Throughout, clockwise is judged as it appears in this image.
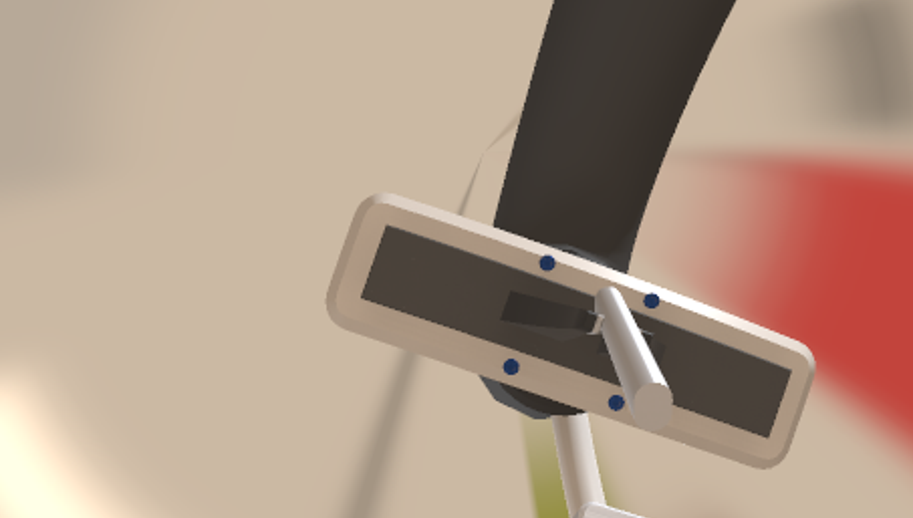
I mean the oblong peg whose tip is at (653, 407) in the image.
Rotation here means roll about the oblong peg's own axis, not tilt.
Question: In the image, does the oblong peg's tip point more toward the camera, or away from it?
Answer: Toward

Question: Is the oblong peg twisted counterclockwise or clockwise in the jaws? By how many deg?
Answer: 20° counterclockwise

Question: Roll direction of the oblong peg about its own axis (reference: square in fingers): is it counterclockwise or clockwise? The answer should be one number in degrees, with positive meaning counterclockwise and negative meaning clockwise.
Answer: 20
